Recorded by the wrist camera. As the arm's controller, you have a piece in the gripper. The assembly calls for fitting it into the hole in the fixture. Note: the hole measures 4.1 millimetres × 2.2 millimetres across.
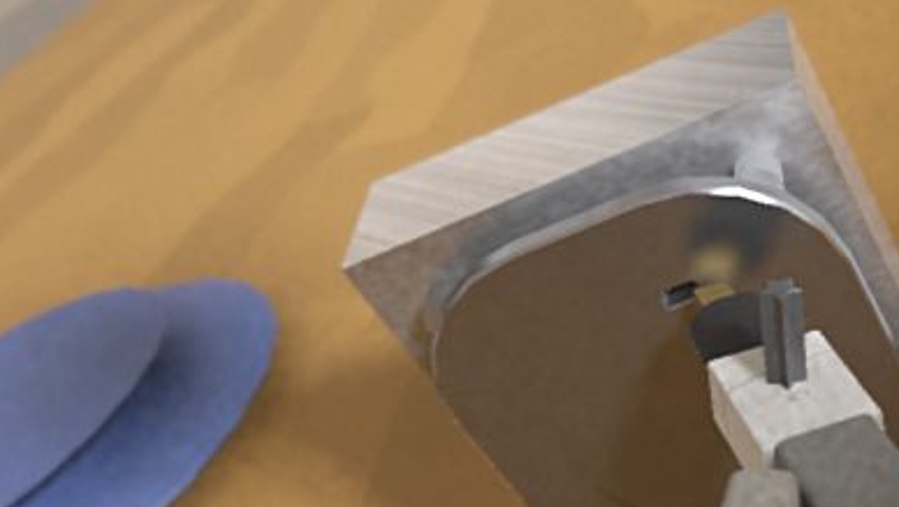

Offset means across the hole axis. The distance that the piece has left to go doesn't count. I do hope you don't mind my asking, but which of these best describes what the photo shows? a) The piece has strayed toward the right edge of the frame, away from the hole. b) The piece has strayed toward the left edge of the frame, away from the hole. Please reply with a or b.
a

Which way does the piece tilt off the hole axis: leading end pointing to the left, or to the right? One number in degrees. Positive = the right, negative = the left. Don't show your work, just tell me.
-18

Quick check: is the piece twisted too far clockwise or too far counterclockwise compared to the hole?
clockwise

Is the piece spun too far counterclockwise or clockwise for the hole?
Clockwise

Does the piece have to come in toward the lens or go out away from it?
out

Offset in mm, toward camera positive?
0.8 mm

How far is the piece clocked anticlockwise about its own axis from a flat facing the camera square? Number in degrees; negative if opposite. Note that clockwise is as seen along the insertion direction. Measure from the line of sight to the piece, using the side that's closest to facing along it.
-23

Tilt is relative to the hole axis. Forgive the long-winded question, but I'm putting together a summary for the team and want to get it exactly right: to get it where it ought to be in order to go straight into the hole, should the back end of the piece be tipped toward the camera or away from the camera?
Away

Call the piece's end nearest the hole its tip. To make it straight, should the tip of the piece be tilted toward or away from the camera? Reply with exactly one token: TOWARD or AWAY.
TOWARD

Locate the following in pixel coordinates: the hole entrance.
(680, 295)

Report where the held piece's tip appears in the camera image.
(710, 291)

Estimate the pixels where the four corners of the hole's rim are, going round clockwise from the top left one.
(657, 294), (693, 280), (702, 295), (667, 309)

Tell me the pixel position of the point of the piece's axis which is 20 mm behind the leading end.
(782, 397)

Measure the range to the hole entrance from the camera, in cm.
13.6 cm

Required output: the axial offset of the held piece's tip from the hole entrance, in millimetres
0.7

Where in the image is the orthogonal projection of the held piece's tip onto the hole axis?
(680, 299)

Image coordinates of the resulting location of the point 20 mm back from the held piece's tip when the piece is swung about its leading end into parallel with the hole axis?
(716, 417)

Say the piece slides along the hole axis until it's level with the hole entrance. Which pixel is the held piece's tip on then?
(709, 287)
